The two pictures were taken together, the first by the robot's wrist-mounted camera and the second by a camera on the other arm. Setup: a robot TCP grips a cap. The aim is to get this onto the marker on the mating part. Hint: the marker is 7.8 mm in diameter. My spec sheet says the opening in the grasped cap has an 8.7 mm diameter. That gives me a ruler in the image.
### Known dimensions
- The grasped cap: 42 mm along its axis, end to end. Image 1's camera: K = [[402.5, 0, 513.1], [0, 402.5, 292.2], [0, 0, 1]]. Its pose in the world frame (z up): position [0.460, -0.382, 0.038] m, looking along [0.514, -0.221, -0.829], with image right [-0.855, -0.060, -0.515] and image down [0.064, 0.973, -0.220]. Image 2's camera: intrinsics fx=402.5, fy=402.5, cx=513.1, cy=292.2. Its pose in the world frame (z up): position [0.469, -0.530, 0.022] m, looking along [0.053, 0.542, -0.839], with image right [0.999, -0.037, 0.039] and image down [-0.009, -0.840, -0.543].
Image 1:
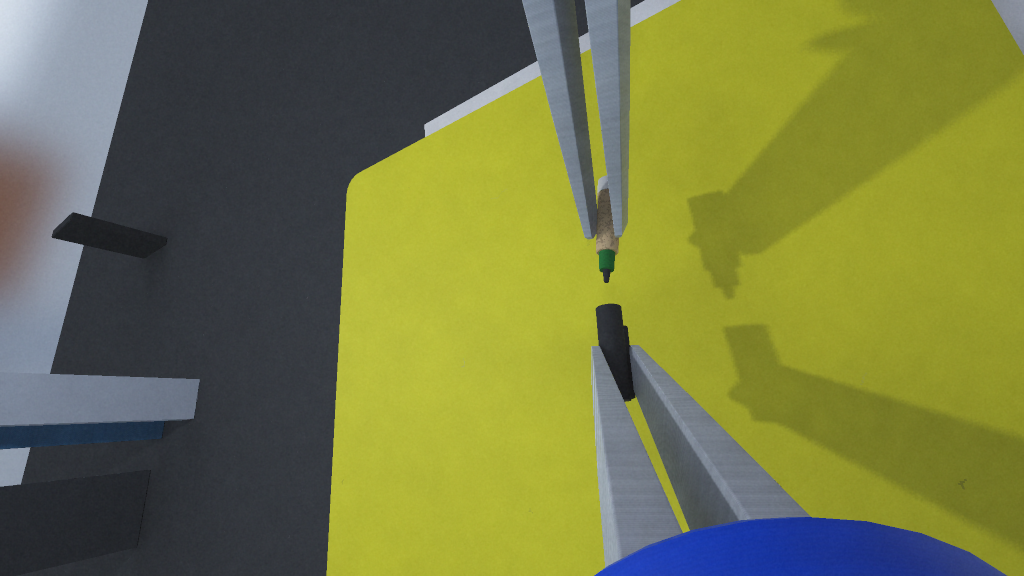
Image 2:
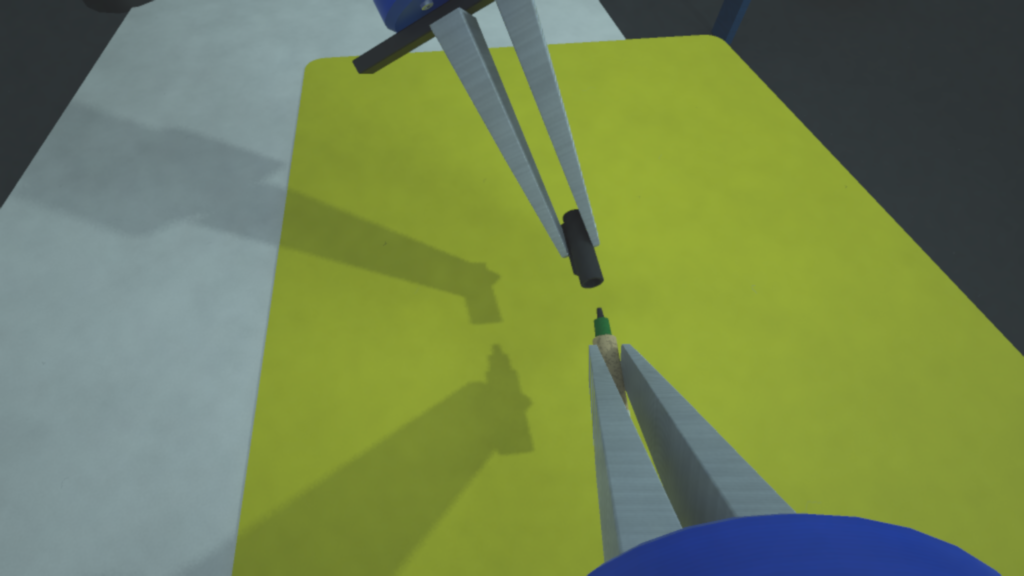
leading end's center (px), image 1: (608, 307)
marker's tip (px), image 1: (606, 282)
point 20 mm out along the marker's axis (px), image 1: (605, 322)
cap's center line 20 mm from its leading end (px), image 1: (612, 349)
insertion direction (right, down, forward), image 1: [0.10, -0.94, 0.33]
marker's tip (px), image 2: (599, 308)
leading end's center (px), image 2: (592, 283)
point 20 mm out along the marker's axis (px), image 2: (593, 272)
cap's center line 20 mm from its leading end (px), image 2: (582, 249)
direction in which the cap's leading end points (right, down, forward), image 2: [0.16, 0.88, -0.46]
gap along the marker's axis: 13.3 mm
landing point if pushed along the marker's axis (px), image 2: (596, 307)
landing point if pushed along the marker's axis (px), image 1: (608, 281)

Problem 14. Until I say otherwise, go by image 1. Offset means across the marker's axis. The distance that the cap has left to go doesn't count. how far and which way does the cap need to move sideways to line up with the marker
1.2 mm left

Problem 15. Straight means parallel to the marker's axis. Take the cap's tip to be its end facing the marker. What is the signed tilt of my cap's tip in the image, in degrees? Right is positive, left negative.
-6°

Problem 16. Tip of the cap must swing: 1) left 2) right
2

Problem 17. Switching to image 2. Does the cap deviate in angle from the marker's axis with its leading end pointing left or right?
right

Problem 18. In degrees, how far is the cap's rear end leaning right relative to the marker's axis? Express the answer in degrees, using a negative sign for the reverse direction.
-6
